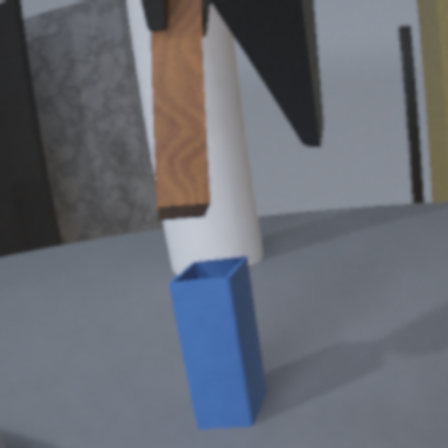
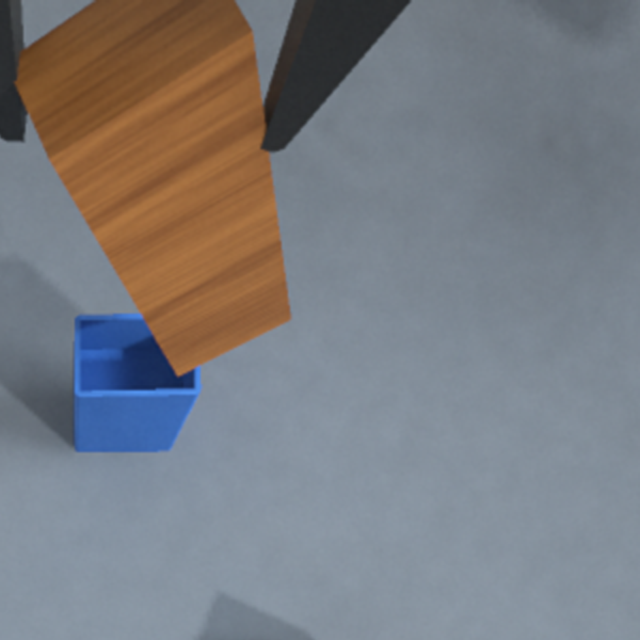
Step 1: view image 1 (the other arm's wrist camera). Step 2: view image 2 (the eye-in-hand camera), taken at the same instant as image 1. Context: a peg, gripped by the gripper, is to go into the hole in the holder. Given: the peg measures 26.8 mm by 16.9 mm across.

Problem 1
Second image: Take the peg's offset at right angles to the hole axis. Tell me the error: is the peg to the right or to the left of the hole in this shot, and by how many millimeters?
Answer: To the right, 15.9 millimeters

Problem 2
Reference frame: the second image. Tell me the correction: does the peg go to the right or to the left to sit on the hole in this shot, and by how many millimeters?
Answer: To the left, 15.9 millimeters

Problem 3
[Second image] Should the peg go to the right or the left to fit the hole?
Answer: It should go to the left.

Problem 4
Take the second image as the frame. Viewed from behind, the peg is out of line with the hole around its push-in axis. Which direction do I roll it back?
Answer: Clockwise

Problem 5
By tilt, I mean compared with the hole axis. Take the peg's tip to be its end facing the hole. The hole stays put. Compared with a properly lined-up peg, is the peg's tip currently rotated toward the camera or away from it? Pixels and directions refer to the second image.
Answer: The tip is rotated 6.6° away from the camera.

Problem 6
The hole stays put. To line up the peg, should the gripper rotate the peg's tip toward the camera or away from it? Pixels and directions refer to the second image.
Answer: Rotate the tip 6.6° toward the camera.

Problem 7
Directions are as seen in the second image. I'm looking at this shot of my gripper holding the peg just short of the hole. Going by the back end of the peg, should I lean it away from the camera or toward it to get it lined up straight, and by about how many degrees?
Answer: Away from the camera, 6.6°

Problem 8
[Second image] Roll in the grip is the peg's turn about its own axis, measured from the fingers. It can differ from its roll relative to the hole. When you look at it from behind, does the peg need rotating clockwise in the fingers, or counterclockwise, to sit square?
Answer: clockwise

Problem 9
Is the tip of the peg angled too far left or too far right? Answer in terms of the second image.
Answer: Too far right

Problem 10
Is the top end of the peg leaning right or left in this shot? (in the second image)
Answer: Left.

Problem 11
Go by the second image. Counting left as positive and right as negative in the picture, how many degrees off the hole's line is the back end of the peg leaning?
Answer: 17.3°
